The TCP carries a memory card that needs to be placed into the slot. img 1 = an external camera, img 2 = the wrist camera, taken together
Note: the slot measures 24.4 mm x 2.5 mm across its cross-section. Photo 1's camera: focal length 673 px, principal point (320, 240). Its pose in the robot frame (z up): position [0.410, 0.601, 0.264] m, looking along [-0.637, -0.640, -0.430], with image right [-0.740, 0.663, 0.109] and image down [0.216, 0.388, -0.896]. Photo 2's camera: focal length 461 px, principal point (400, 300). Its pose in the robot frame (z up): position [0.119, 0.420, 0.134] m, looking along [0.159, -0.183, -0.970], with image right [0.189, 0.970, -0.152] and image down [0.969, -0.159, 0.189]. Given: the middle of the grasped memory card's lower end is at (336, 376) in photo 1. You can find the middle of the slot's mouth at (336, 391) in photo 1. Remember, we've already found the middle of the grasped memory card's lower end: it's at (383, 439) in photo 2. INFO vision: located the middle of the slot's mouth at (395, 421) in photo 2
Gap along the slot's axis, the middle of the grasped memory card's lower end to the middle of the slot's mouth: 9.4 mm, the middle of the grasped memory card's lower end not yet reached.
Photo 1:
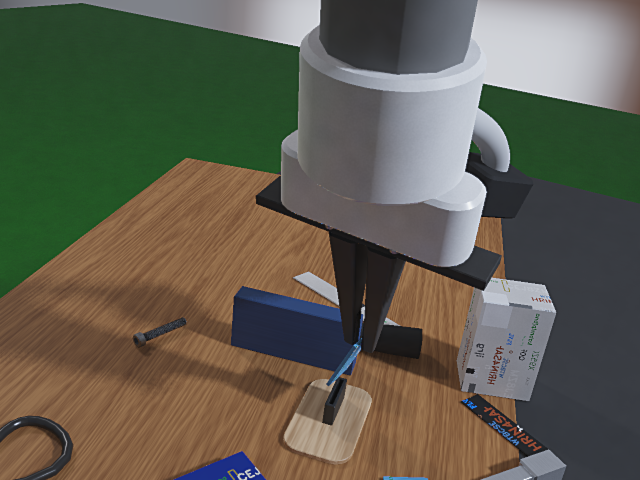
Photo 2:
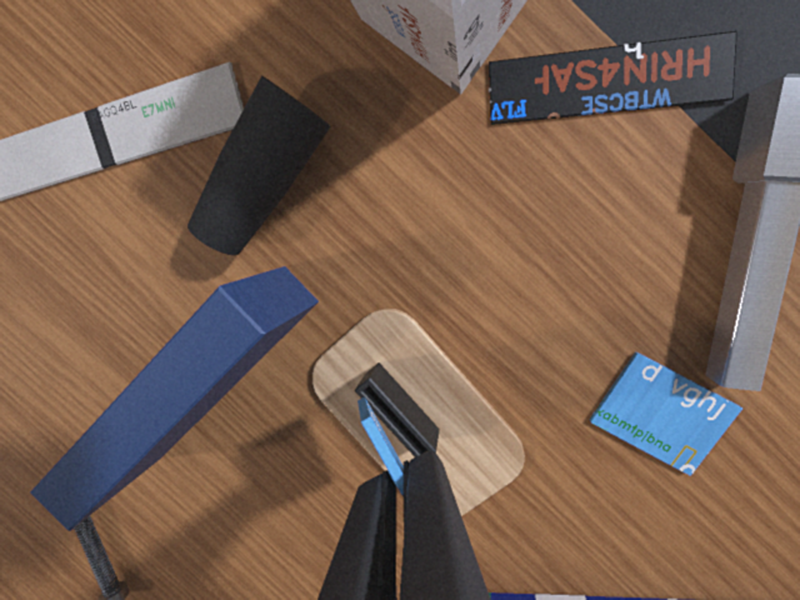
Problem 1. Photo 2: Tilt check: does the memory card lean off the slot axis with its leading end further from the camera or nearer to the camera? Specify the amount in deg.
20° further
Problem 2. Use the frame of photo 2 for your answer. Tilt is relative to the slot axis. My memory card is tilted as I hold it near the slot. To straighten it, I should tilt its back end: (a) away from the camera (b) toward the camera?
a
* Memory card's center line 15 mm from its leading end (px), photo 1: (348, 359)
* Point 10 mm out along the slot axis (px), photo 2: (388, 439)
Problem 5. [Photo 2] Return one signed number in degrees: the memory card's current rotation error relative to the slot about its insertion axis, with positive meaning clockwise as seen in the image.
12
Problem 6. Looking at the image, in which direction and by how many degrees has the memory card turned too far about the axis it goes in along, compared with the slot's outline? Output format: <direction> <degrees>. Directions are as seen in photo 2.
clockwise 12
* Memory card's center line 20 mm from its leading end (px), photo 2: (391, 459)
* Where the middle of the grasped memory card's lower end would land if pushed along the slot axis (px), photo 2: (390, 423)
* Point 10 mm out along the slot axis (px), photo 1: (338, 377)
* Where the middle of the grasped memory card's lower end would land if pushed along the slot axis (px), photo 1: (334, 389)
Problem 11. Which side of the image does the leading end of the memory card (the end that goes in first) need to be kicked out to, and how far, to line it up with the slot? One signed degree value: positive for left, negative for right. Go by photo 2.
-9°
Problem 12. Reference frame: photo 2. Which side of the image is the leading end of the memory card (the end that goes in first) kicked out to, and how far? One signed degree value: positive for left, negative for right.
9°
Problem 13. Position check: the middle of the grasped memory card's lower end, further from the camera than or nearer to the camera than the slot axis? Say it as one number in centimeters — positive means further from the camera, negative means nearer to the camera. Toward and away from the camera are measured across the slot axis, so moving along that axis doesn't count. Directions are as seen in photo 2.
0.09
